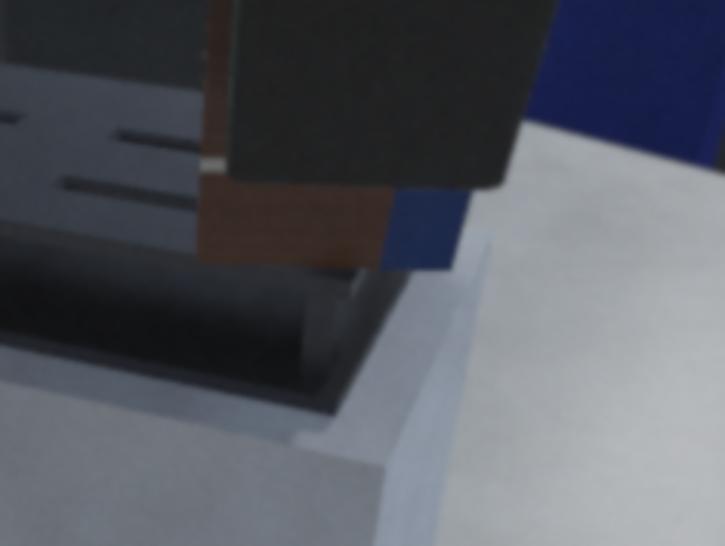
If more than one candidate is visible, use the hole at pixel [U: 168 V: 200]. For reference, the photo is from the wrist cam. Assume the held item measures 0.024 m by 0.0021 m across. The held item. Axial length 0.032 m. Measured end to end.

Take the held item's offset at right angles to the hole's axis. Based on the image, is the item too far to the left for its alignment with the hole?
No

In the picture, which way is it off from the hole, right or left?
right

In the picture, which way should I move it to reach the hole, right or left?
left

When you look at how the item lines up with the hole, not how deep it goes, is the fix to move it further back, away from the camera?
Yes

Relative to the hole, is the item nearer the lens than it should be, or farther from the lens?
Nearer

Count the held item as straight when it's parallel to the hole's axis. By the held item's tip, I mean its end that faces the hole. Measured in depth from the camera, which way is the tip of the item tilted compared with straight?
Away from the camera

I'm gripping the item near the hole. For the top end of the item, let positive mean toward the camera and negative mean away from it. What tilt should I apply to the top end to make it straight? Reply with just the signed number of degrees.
-19

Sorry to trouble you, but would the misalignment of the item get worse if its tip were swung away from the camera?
Yes

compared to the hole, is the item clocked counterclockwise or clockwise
counterclockwise

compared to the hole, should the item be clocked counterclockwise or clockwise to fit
clockwise

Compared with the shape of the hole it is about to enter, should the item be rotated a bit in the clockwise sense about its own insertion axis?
Yes
